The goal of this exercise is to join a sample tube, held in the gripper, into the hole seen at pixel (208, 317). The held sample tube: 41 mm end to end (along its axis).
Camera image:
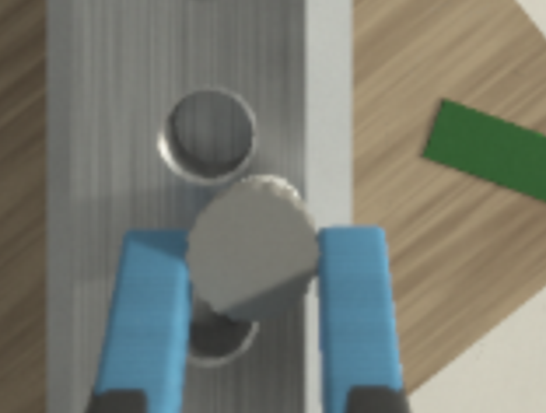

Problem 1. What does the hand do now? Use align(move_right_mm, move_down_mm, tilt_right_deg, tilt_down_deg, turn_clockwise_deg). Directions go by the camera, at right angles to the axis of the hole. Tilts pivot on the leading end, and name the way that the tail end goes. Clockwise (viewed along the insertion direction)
align(-8.8, 17.0, 0, 4, 0)
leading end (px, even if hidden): [263, 215]
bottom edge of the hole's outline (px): [208, 361]
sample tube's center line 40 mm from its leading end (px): [252, 254]
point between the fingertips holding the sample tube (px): [255, 255]
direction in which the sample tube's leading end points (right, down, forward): [-0.01, 0.06, 1.00]
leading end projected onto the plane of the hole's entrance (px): [264, 209]
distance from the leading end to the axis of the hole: 19.1 mm
